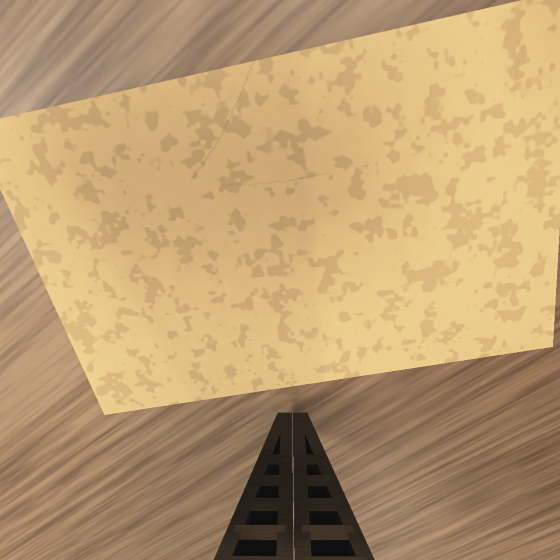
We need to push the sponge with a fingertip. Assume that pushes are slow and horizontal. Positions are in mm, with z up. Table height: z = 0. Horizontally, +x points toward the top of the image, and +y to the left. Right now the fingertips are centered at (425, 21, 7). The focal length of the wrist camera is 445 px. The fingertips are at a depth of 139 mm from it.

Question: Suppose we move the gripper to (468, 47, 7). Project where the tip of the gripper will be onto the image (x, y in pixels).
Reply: (198, 301)

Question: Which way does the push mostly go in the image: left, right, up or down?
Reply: up

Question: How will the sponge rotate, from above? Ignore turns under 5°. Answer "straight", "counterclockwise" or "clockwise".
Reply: clockwise

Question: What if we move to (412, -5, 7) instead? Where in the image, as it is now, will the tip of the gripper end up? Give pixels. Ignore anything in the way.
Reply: (371, 456)

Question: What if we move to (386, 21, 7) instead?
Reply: (291, 512)
